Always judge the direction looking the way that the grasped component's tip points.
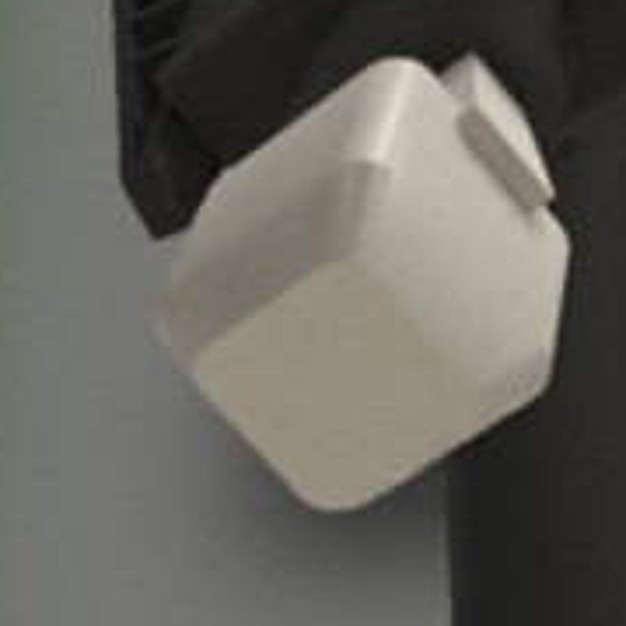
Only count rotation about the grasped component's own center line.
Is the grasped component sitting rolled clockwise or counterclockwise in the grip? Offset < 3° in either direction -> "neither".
clockwise

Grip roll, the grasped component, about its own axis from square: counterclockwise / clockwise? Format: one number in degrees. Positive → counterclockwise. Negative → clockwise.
-14

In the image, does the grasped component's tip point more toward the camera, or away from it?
toward
